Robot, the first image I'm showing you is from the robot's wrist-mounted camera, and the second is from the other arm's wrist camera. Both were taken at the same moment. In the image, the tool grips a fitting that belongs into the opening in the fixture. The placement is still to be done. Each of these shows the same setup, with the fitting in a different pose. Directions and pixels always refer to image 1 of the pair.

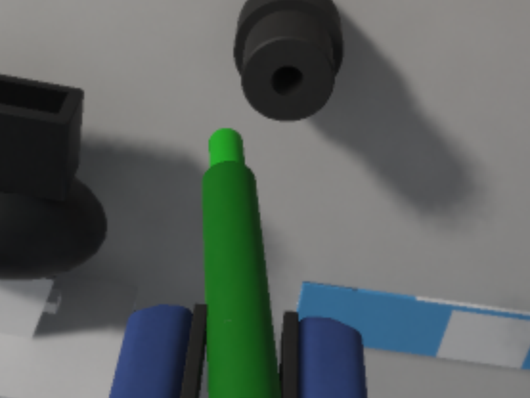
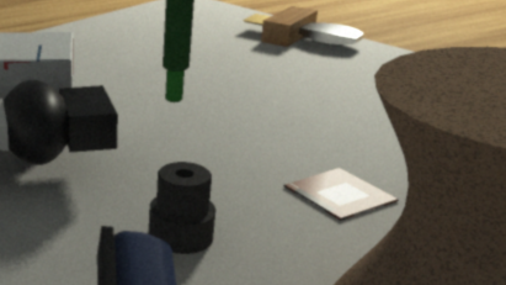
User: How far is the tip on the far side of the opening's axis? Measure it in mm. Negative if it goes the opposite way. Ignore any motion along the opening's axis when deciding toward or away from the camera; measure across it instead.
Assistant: +1.0

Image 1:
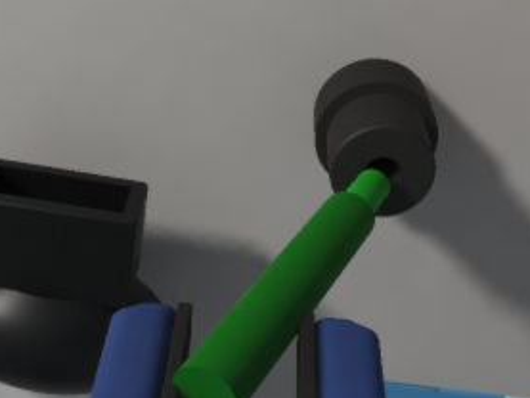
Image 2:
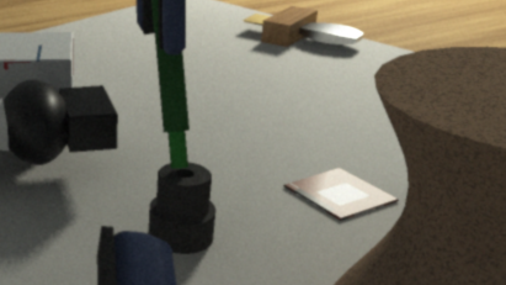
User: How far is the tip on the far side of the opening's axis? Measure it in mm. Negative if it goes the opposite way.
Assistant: +0.8

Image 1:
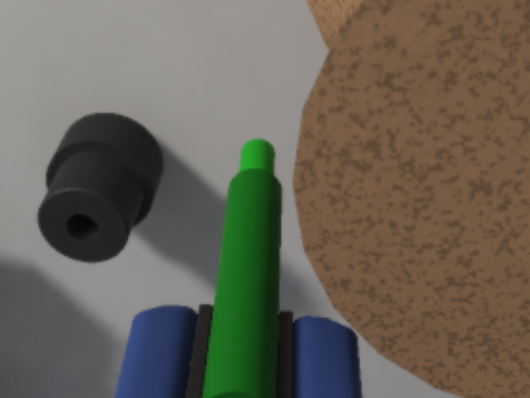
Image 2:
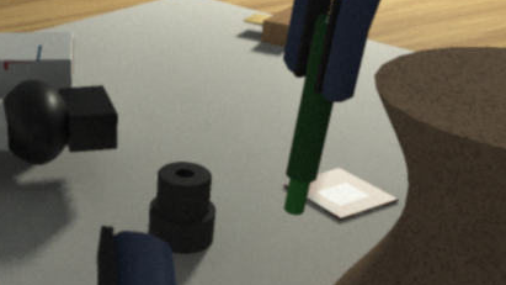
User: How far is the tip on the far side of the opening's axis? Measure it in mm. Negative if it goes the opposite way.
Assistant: -26.0

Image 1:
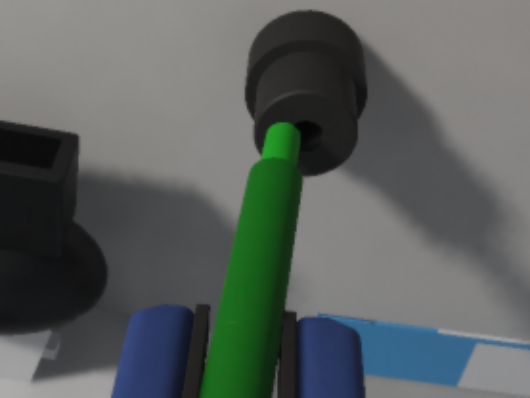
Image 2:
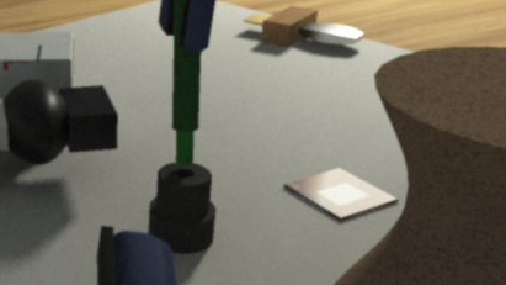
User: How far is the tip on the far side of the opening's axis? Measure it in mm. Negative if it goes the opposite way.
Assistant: -1.4

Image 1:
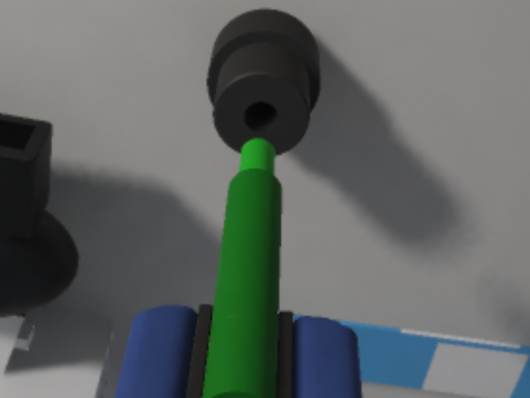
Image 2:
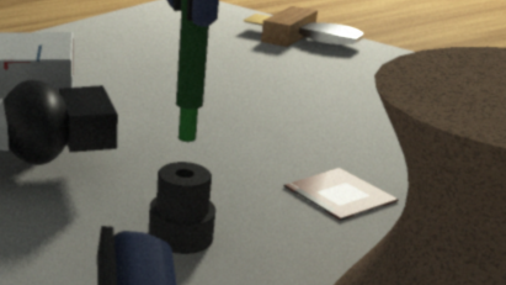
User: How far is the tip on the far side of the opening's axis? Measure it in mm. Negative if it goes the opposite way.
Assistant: 0.0

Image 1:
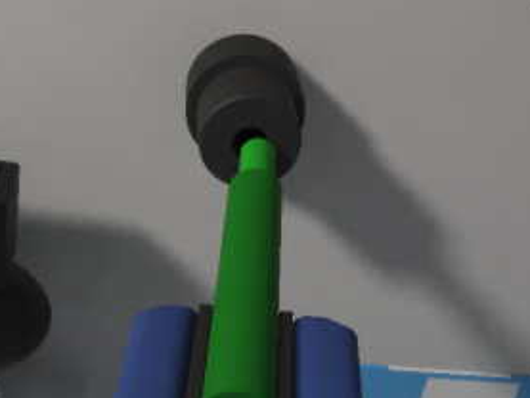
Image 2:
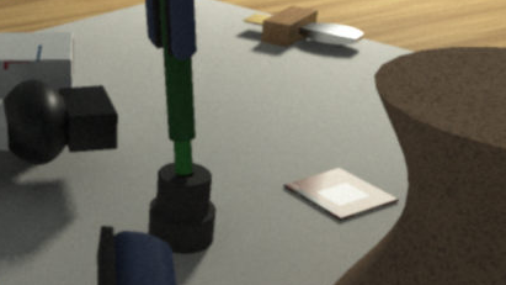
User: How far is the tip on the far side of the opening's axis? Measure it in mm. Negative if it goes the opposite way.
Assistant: +1.0
